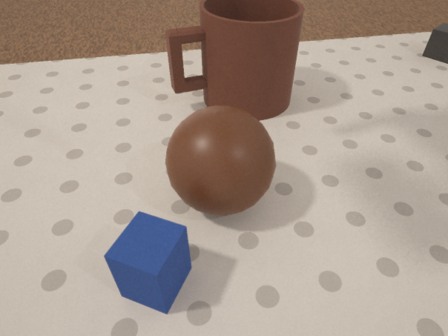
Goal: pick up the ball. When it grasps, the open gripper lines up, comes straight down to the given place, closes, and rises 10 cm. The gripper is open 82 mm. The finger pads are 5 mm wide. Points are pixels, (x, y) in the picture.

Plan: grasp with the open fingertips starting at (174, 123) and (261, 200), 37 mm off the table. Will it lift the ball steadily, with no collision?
Yes
